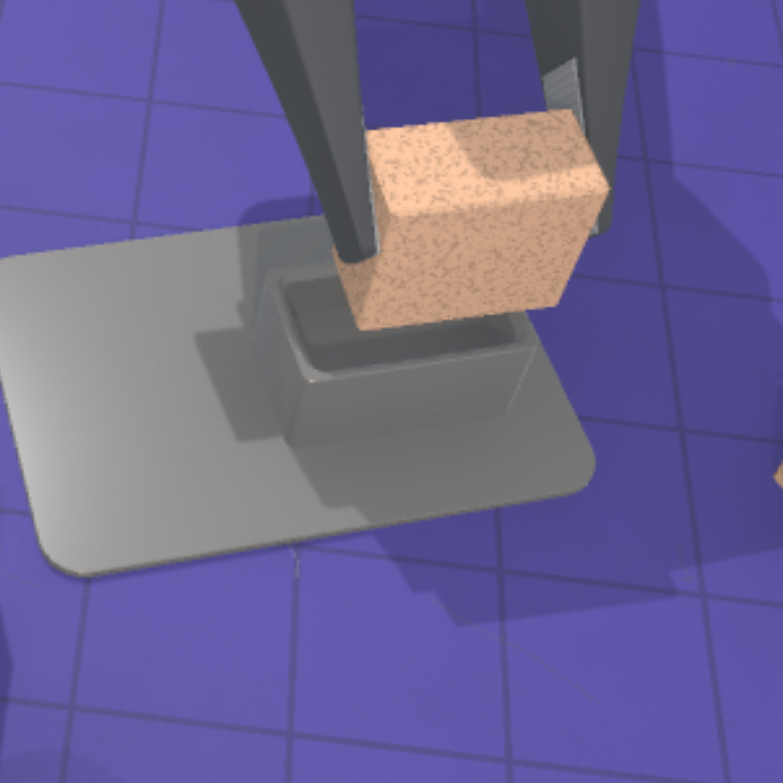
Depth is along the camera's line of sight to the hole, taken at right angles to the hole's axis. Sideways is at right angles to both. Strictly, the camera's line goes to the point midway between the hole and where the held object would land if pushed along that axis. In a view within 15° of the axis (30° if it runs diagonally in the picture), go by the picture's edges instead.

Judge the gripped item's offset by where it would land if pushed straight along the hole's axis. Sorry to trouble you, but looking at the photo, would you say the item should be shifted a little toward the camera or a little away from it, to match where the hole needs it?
toward

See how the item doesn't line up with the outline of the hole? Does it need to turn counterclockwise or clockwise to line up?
counterclockwise

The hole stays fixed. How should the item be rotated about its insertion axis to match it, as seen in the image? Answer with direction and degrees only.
counterclockwise 2 degrees

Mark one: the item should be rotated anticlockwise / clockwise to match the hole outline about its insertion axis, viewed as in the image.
anticlockwise

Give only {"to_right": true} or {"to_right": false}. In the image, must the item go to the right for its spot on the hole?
{"to_right": false}

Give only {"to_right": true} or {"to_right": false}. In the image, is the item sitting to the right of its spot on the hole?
{"to_right": true}

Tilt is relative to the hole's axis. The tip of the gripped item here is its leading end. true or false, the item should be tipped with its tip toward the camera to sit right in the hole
true

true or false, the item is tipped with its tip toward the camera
false

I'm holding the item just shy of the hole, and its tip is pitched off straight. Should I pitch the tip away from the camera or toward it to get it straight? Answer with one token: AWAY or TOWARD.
TOWARD
